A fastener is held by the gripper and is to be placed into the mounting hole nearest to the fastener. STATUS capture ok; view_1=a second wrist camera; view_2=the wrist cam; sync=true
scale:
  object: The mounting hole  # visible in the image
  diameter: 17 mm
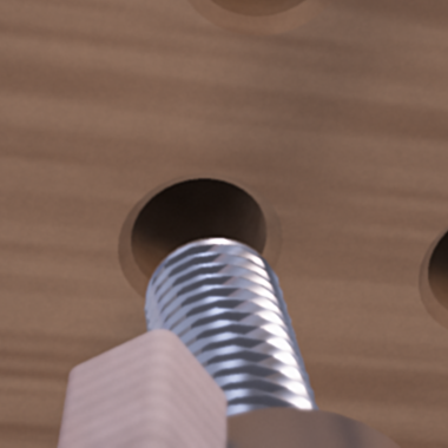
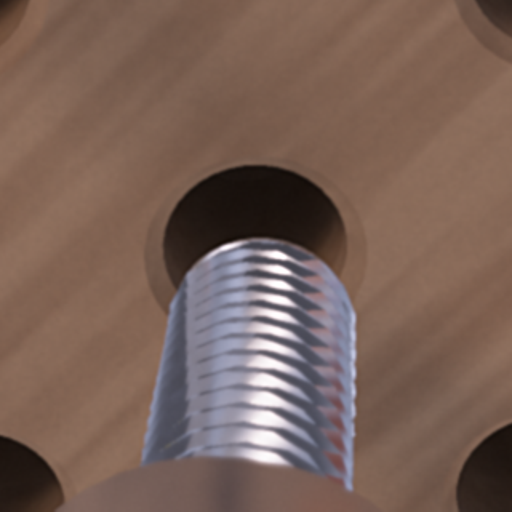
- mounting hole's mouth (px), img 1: [200, 245]
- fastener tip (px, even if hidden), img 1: [211, 295]
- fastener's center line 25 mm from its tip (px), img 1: [238, 421]
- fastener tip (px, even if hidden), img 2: [262, 317]
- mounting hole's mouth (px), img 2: [255, 256]
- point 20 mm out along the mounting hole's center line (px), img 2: [265, 379]
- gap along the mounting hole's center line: 10.4 mm
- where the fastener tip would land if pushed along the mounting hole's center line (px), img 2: [258, 257]
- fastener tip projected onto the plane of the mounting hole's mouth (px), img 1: [201, 246]
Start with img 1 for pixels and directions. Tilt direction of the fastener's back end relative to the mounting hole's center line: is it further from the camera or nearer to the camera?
nearer
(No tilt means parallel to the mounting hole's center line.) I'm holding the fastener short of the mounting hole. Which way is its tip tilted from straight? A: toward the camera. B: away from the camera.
B
